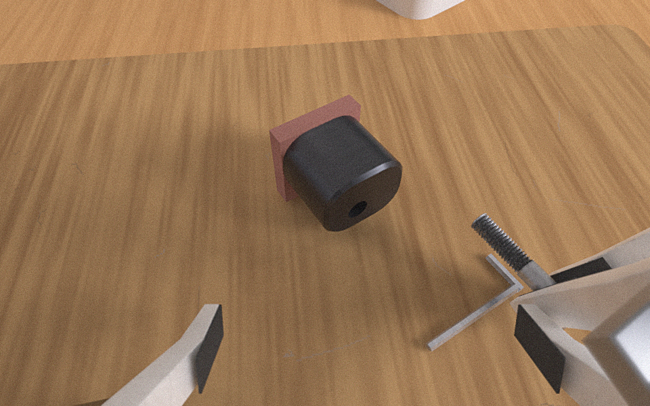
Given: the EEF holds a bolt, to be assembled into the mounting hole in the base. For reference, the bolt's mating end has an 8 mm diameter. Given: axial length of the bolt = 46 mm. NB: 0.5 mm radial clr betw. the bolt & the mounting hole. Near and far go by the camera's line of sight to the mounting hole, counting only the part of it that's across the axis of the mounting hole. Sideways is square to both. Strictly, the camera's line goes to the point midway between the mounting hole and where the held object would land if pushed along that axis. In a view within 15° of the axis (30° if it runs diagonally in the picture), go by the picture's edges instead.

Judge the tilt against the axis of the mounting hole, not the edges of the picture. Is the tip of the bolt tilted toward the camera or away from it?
toward
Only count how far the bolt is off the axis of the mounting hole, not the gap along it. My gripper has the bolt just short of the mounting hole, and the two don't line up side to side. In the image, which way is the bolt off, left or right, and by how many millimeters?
Right, 30.7 mm
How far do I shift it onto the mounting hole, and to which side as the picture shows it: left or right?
30.7 mm to the left
